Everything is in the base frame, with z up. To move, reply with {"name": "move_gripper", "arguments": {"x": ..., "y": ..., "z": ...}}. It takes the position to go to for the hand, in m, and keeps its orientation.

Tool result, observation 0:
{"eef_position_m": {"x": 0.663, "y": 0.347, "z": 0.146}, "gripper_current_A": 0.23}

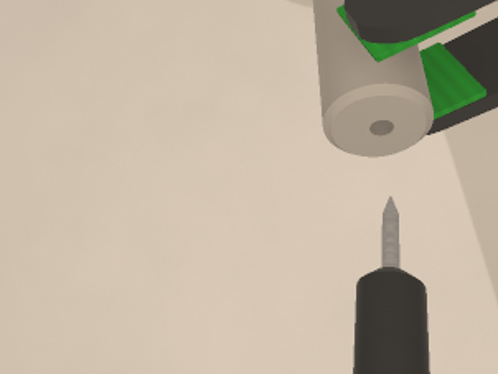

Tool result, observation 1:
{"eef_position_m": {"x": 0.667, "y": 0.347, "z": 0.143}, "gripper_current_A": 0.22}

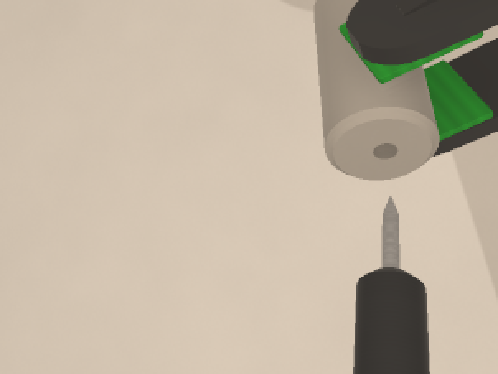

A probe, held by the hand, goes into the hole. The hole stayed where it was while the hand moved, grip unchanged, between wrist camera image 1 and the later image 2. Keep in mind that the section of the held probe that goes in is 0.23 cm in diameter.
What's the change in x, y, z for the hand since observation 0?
{"x": 0.004, "y": 0.000, "z": -0.003}
